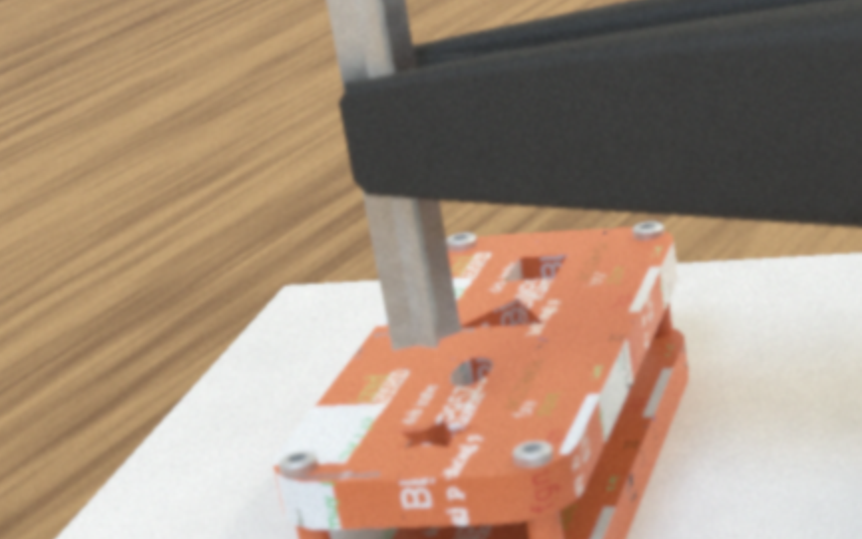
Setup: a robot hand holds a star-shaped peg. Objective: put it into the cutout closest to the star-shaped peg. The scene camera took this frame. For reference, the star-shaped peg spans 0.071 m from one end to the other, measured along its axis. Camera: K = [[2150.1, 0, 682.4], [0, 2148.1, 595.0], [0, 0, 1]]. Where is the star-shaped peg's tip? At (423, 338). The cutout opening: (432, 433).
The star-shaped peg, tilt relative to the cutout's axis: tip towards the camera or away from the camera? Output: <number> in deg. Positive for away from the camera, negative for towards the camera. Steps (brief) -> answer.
Tip at (423, 338)
50 mm back along its center line: (363, 6)
If it were straight, that would be at (363, 6)
The difference has a component of 0.0 px away from the camera
At about 1.43 px/mm, that's 0.0 / 1.43 = 0.0 mm
Its upper end leans asin(0.0 / 50) = 0° that way
So: 0
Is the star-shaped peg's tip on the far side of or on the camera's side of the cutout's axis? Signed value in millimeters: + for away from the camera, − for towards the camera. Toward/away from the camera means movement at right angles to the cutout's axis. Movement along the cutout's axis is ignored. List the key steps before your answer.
Tip at (423, 338), cutout at (432, 433)
Gap along the axis ≈ 15.7 mm
Pushed straight in, it lands at (440, 433)
Its miss has a component of 0.9 px towards the camera
Scale that way ≈ 2.44 px/mm
Offset = 0.9 / 2.44 = 0.4 mm
So: -0.4
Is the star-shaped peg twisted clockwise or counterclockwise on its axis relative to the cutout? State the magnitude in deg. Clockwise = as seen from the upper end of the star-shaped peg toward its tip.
0°
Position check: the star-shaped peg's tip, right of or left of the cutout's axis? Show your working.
Tip at (423, 338), cutout at (432, 433)
Gap along the axis ≈ 15.7 mm
Pushed straight in, it lands at (440, 433)
Its miss has a component of 7.5 px right
Scale that way ≈ 6.48 px/mm
Offset = 7.5 / 6.48 = 1.2 mm
So: Right
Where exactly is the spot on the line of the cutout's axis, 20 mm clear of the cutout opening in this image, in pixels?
(410, 312)
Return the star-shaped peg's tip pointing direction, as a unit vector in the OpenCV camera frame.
[0.11, 0.88, 0.46]
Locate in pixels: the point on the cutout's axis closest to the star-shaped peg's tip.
(415, 338)
